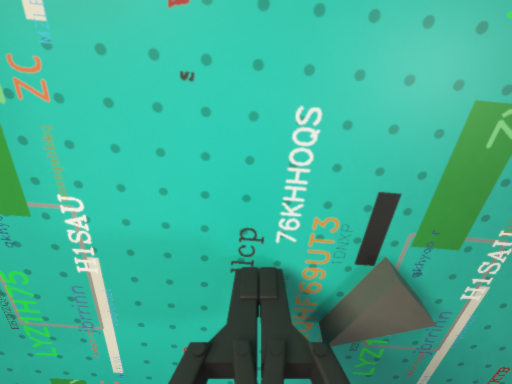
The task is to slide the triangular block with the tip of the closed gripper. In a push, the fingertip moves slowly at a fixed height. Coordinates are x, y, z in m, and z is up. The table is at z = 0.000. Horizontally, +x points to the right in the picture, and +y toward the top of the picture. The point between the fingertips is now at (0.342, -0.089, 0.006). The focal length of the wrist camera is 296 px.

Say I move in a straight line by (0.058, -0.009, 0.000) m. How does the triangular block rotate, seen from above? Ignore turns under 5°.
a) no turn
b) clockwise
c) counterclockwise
b

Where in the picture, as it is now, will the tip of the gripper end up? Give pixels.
(382, 291)
